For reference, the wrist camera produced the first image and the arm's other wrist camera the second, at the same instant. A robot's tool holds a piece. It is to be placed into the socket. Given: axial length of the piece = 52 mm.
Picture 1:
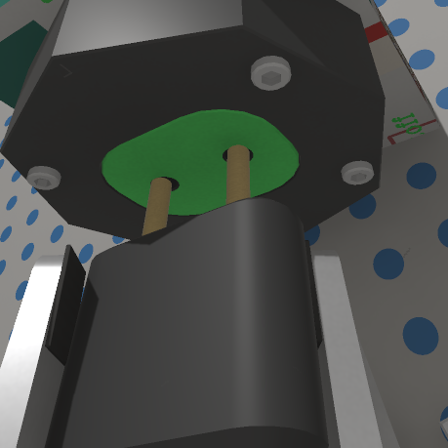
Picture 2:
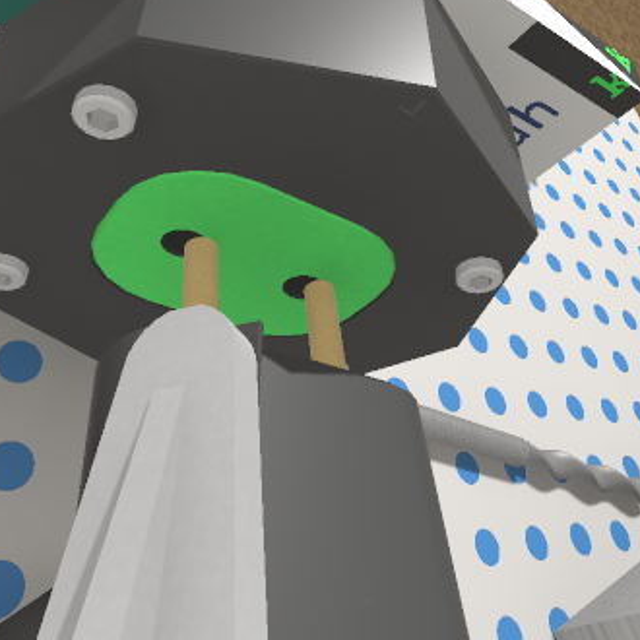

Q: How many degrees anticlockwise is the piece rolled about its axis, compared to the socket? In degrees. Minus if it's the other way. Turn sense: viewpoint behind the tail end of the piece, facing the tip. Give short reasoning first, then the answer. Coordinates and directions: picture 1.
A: Across its tip, its midline runs from [153, 185] to [247, 147]
Matched to the socket, that would run from [155, 186] to [246, 145]
So it's rolled about 2° clockwise
So: -2

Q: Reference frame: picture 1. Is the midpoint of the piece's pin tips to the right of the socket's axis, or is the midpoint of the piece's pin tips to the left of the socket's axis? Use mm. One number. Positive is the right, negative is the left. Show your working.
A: Tip at [198, 167], socket at [200, 170]
Gap along the axis ≈ 0.8 mm
Pushed straight in, it lands at [198, 163]
Its miss has a component of 1.4 px to the left
Scale that way ≈ 4.8 px/mm
Offset = 1.4 / 4.8 = 0.3 mm
So: -0.3

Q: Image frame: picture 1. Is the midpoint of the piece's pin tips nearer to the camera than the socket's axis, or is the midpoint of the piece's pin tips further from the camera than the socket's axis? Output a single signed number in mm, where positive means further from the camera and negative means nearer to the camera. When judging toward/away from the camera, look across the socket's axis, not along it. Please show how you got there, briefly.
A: Picture 1: tip at [198, 167], socket at [200, 170]
Picture 2: tip at [262, 267], socket at [246, 266]
Let g be the gap along the axis, d the offset away from picture 1's camera, and s the offset to the right in picture 1
s ≈ -0.3 mm
In picture 1 it looks -0.7 mm out along the axis: 0.84 g + 0.55 d = -0.7
In picture 2 it looks 2.2 mm across the axis (right is positive): -0.9 d + 0.43 s = 2.2
Solving: g = 0.9 mm, d = -2.6 mm
So: -2.6

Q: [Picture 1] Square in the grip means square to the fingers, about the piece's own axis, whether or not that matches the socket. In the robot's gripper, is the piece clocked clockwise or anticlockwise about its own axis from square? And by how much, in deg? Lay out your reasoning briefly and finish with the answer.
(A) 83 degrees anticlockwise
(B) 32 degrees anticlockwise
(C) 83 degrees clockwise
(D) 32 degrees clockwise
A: Across its tip, its midline runs from [153, 185] to [247, 147]
Square in the fingers, that would run from [142, 166] to [255, 167]
So it's rolled about 32° anticlockwise
So: B

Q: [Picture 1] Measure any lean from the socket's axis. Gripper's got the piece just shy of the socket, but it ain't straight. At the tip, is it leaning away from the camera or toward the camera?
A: Away

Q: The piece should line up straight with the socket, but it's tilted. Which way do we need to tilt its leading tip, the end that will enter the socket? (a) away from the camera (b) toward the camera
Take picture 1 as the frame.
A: b

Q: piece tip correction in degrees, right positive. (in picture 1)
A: -2

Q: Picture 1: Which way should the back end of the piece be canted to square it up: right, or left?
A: It should be canted right.
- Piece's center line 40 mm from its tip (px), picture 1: [181, 378]
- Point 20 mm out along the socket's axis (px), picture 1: [197, 263]
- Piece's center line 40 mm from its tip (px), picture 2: [282, 585]
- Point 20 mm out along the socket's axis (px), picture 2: [234, 404]
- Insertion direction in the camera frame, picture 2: [-0.02, -0.75, 0.66]
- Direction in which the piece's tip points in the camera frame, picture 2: [-0.13, -0.69, 0.71]
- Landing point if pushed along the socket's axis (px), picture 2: [263, 262]
